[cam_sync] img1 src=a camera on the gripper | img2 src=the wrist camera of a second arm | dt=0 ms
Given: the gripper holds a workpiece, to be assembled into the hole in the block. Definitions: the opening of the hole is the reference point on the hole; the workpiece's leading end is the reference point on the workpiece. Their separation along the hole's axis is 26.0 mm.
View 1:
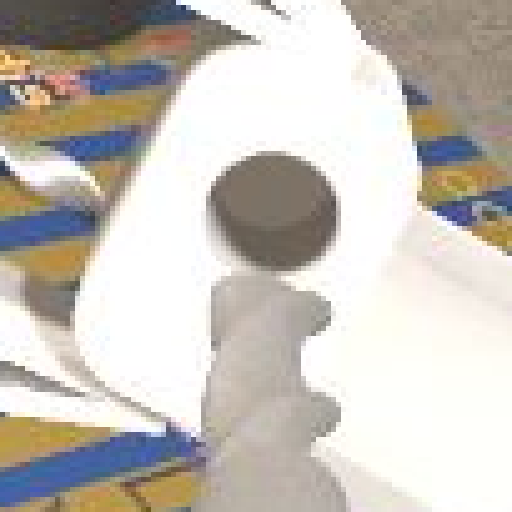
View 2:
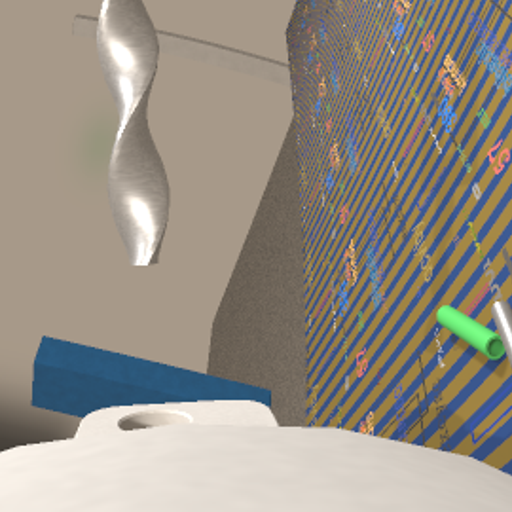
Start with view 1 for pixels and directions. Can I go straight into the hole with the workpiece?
Yes. It's lined up and straight, so guide it straight in.
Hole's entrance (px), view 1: (271, 221)
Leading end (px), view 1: (271, 305)
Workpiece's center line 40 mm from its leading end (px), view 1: (271, 482)
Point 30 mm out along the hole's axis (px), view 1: (271, 320)
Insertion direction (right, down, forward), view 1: [0.00, -0.31, 0.95]
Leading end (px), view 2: (143, 263)
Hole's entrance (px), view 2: (154, 421)
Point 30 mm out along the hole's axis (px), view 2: (142, 238)
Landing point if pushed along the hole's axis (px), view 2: (154, 421)
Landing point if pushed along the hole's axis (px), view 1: (271, 221)
